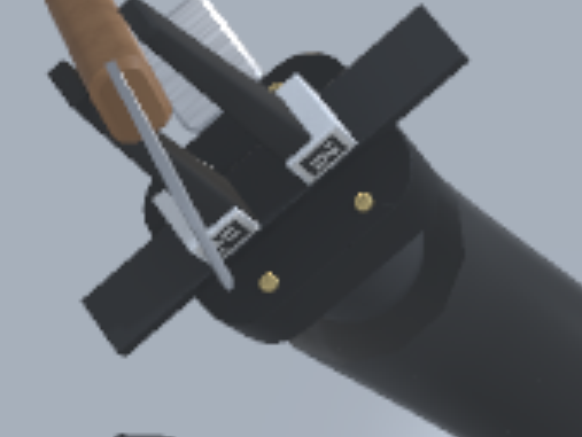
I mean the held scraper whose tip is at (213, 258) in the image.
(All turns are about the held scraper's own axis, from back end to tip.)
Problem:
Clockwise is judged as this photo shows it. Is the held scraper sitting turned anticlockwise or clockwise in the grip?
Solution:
clockwise
